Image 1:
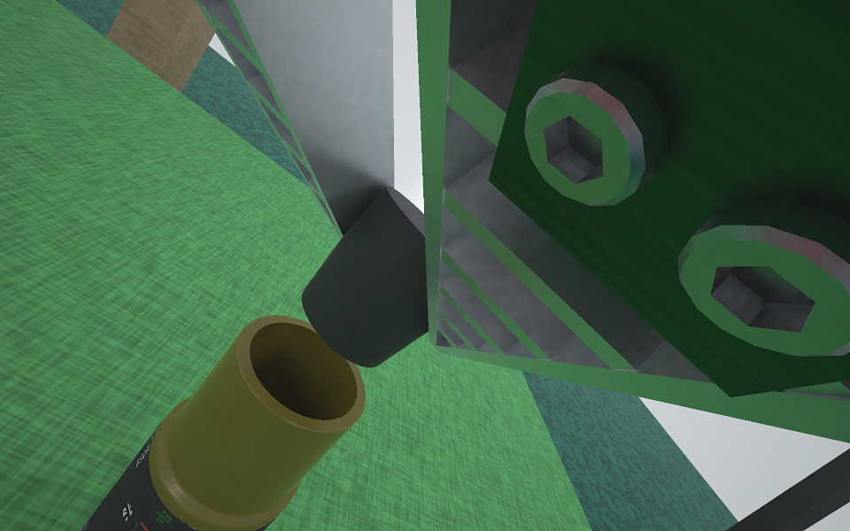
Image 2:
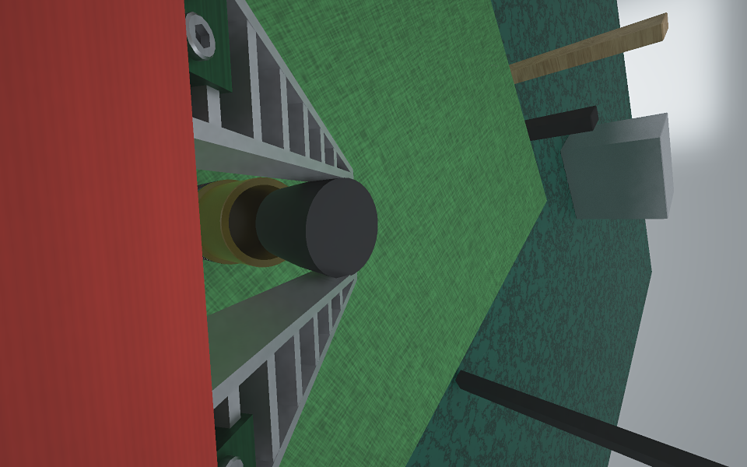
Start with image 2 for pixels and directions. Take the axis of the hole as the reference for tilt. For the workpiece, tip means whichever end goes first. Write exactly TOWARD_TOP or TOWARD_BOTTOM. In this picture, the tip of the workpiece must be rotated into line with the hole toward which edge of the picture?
TOWARD_BOTTOM
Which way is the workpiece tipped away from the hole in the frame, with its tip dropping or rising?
rising
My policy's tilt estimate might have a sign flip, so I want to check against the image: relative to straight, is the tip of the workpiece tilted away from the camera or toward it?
The tip is tilted toward the camera.
